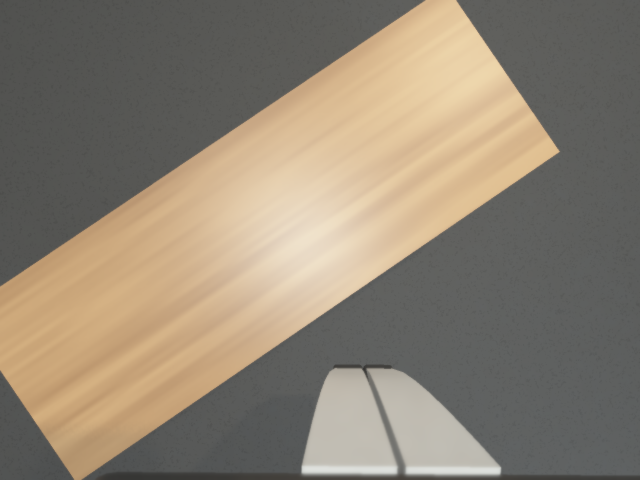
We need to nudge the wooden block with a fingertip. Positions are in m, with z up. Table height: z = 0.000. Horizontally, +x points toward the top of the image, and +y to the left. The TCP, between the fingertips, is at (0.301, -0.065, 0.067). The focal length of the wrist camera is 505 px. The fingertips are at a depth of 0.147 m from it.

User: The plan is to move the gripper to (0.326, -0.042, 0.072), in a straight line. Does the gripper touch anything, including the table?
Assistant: Yes.
